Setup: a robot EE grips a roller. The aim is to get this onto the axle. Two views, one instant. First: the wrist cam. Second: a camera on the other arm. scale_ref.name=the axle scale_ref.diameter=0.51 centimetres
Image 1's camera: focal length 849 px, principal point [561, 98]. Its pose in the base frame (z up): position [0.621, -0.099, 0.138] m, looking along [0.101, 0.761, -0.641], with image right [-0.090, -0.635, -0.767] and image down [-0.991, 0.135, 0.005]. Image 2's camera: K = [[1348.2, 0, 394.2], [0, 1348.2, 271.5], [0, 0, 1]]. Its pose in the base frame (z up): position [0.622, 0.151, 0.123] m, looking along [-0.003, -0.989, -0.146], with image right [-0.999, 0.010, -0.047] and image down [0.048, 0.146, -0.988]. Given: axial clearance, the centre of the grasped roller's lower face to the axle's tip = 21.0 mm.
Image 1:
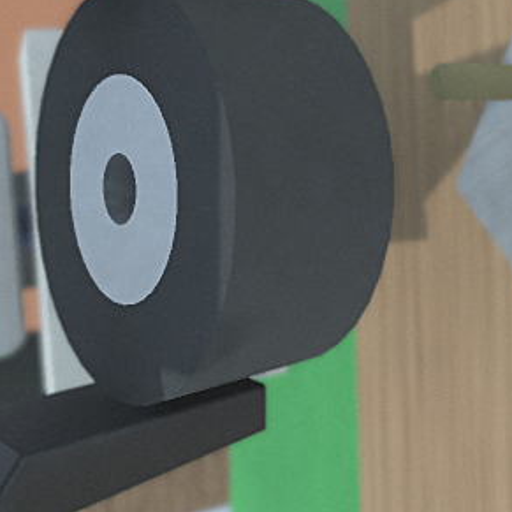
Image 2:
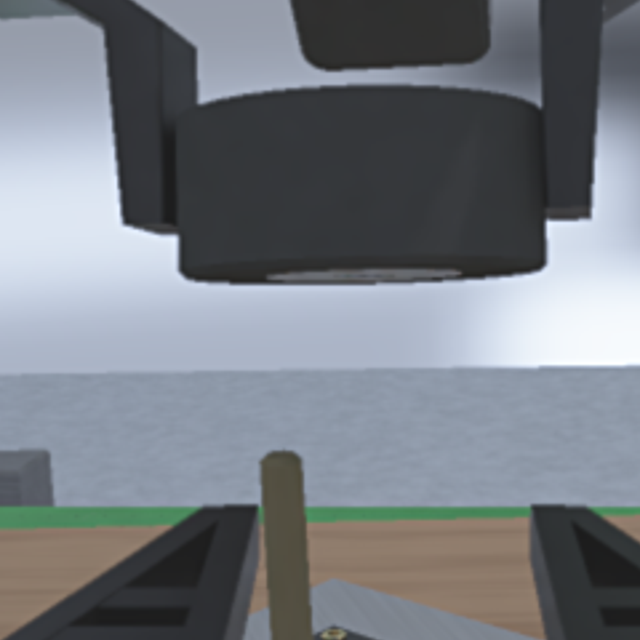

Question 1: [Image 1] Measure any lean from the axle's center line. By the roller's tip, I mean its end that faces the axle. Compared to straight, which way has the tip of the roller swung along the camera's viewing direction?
Away from the camera

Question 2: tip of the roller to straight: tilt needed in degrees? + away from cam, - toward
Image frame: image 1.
-12°

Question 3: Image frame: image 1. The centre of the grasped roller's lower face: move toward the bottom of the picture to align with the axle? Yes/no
no

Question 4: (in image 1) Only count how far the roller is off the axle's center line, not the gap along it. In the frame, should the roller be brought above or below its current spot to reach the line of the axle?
Above

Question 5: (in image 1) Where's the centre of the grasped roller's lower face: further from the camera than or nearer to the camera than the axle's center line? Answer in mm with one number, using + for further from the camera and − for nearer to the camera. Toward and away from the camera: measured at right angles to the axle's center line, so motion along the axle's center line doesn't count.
0.5

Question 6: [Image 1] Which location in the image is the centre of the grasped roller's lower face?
[278, 175]

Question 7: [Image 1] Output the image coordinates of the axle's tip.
[434, 81]

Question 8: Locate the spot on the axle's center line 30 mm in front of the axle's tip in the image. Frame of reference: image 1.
[197, 79]

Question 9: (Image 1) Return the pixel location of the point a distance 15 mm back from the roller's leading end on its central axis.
[149, 186]

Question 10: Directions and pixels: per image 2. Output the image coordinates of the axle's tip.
[280, 454]

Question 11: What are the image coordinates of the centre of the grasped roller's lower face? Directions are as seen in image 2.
[364, 276]

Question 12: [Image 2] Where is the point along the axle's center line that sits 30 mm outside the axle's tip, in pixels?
[264, 201]

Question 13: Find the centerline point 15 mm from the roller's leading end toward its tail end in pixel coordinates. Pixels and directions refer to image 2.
[360, 146]

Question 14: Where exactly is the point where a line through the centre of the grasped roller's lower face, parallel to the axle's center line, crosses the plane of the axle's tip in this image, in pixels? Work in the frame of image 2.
[373, 453]

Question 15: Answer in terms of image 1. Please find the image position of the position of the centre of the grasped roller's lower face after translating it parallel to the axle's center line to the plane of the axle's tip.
[435, 165]

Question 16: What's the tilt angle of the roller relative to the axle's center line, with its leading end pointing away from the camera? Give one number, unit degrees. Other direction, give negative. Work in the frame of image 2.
-12

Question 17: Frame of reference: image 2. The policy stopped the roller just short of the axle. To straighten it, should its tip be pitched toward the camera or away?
Its tip should be pitched away from the camera.
